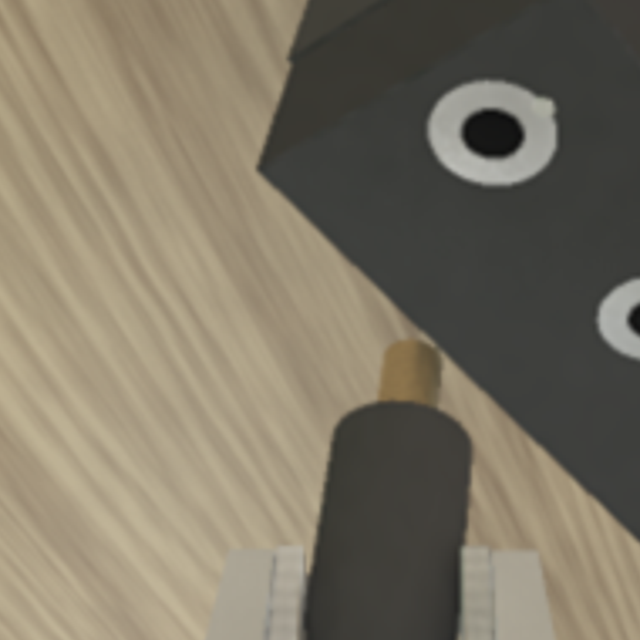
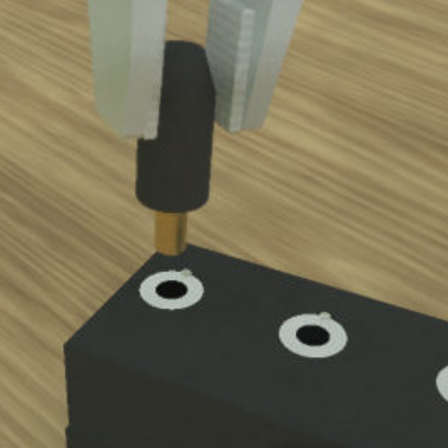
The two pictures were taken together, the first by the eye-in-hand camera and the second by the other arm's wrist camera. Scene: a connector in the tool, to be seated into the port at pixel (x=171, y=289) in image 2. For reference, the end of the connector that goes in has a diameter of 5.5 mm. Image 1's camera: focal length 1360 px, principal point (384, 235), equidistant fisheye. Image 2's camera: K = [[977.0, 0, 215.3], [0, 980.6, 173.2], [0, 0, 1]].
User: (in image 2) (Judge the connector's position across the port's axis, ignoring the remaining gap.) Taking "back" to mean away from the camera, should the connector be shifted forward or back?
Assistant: back

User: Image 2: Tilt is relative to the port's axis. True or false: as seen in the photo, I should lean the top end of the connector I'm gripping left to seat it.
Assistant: True

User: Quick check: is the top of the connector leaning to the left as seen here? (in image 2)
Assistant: No.
